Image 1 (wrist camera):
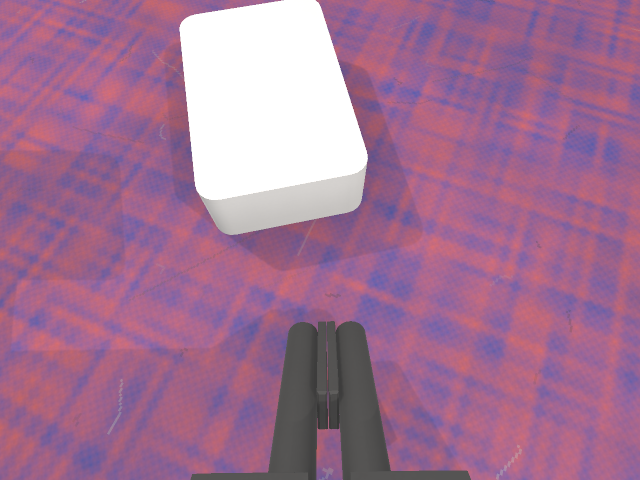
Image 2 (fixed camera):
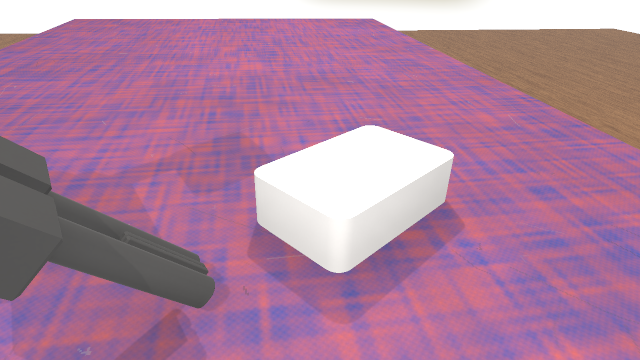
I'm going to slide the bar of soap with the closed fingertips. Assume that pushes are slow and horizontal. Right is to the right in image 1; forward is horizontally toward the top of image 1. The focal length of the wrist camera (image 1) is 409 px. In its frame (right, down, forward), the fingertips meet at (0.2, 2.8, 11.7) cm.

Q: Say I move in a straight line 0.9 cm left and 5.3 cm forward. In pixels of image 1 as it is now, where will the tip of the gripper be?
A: (298, 178)

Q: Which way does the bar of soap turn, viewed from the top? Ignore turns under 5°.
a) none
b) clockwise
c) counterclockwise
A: a
